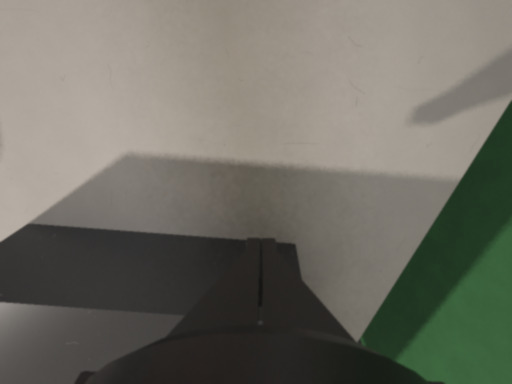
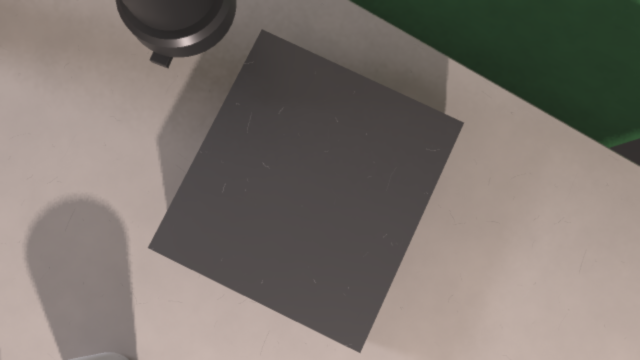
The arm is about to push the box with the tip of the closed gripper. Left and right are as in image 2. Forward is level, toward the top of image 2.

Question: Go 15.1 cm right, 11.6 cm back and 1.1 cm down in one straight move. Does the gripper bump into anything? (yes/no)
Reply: yes
